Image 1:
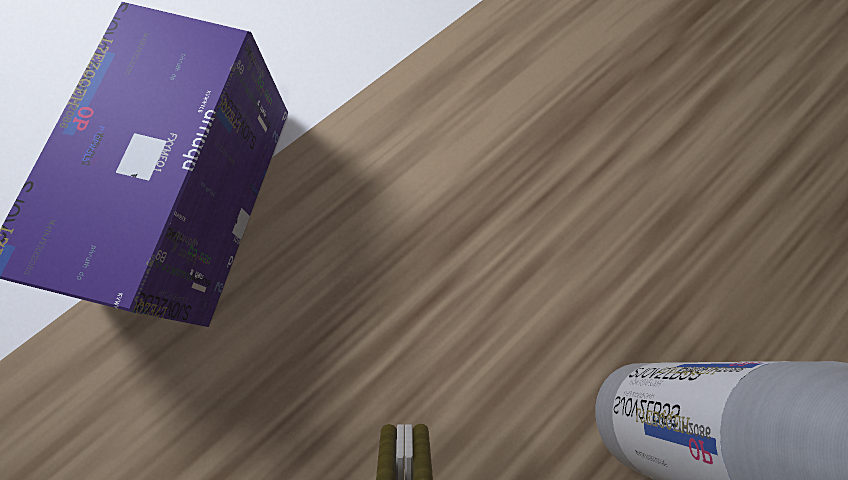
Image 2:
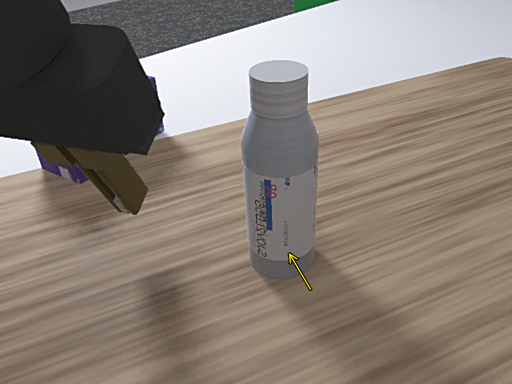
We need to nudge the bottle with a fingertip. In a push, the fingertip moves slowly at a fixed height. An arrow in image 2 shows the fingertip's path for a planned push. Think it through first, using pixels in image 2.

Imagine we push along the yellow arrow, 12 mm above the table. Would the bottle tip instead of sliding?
Center of mass: (280, 184)
Path: (310, 289) to (289, 254)
The push is 12 mm up, and the edge of the base is 20 mm past the center of mass.
Tipping takes table friction over about 1.7, and most tables have less.
Answer: No.
